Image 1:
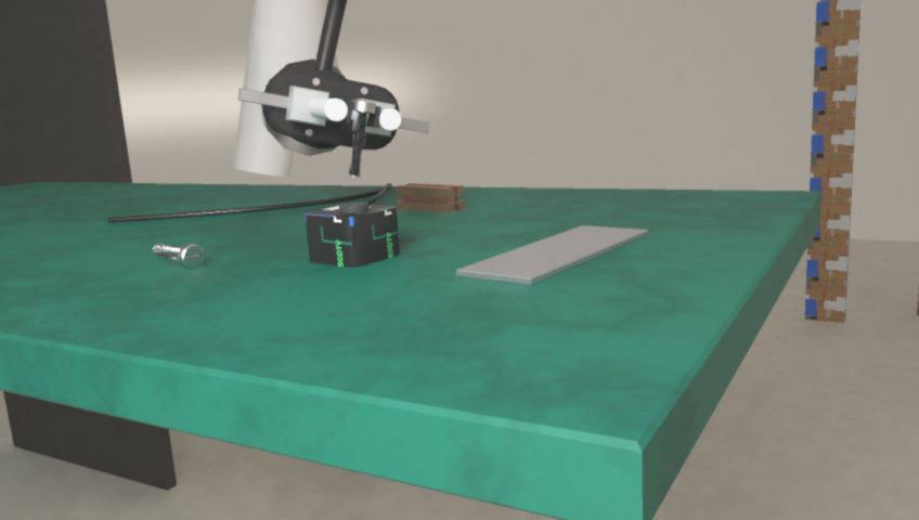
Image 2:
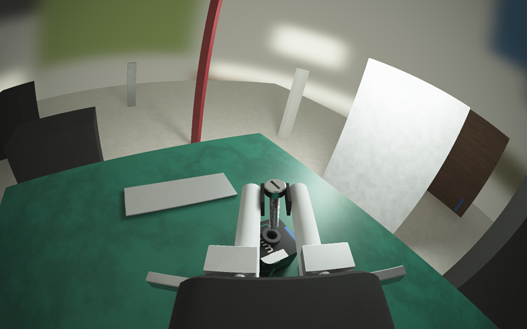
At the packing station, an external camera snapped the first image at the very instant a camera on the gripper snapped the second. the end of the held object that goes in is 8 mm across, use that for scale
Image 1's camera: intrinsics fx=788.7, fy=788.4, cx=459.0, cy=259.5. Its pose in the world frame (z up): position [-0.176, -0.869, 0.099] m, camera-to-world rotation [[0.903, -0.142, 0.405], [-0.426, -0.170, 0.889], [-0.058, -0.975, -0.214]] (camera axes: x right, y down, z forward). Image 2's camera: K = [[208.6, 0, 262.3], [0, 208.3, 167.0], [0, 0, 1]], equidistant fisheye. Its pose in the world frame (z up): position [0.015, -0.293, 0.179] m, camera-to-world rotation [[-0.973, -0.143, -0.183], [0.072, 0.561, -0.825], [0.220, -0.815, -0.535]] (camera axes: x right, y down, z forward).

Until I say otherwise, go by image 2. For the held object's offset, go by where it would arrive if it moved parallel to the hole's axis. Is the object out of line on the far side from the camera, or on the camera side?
On the camera side, 5.2 mm.
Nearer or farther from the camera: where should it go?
farther
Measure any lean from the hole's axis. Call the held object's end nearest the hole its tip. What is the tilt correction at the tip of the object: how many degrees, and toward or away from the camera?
5° toward the camera
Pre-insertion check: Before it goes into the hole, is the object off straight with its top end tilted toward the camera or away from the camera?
Its top end is tilted 5° toward the camera.
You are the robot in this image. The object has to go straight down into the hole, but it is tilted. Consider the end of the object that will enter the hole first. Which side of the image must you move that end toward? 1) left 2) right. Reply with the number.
1
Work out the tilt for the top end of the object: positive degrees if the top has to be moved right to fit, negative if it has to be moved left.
+12°
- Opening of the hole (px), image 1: [353, 203]
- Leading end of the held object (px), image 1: [353, 176]
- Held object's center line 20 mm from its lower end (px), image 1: [358, 143]
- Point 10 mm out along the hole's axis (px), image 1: [352, 187]
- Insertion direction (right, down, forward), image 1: [0.06, 0.98, 0.21]
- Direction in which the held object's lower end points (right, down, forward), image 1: [-0.16, 0.98, 0.12]
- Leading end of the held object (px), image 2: [273, 227]
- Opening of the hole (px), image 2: [271, 234]
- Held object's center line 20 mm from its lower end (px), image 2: [274, 210]
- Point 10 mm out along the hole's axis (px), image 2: [274, 228]
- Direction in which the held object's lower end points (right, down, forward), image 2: [0.01, 0.83, 0.56]
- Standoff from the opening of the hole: 16.4 mm
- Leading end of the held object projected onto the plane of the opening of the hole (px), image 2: [269, 238]
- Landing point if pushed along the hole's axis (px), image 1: [356, 202]
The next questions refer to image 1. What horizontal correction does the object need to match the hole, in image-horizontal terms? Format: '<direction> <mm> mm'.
left 1.5 mm
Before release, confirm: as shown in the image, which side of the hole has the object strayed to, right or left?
Right
